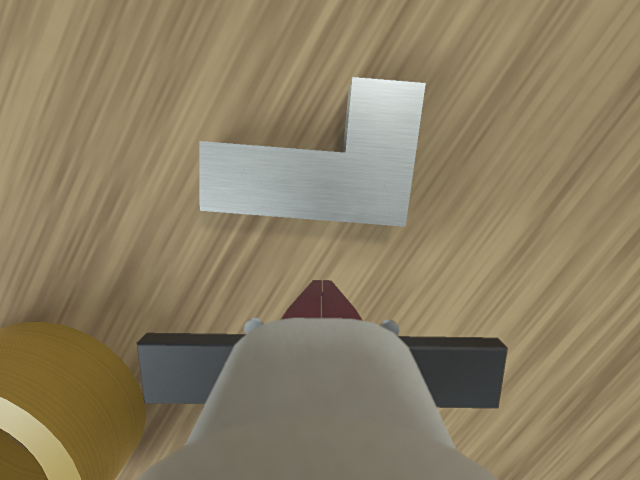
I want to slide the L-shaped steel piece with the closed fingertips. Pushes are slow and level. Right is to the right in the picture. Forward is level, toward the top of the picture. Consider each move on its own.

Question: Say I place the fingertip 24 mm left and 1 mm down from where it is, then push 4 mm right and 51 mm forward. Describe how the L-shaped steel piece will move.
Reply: It slides, and turns clockwise by about 20° (seen from above).

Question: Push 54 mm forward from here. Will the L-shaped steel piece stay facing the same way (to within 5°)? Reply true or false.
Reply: true

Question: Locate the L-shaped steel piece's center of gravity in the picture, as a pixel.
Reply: (323, 169)

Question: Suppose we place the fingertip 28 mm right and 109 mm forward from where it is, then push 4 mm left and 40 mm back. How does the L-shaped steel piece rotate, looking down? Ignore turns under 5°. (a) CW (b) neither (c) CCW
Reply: a

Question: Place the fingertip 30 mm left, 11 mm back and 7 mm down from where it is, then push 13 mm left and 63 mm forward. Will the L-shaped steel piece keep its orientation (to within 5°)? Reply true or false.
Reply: false

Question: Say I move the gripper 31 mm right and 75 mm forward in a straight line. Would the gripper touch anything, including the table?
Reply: Yes

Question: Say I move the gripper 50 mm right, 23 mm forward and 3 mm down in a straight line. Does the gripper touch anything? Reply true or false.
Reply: false

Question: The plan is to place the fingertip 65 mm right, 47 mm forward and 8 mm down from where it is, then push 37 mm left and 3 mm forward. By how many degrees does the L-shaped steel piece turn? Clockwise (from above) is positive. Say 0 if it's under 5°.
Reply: 0

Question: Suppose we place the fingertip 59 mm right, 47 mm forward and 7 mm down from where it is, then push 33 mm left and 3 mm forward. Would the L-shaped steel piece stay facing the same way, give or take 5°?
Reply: Yes

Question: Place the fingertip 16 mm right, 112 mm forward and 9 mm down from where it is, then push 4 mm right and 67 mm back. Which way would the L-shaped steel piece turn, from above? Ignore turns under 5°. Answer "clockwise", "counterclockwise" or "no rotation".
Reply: clockwise

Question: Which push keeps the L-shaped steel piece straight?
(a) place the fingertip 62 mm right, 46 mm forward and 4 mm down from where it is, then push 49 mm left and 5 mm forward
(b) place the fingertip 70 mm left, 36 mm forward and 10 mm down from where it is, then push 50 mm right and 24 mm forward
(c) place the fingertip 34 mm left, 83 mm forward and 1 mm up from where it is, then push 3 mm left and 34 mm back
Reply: (a)

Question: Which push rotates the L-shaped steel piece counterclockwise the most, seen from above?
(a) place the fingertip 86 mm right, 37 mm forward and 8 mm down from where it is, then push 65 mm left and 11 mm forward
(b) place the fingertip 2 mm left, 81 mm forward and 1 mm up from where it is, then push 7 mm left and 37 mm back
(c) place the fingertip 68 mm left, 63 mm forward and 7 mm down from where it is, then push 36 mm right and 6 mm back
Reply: (b)

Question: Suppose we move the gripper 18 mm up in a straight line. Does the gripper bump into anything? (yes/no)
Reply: no
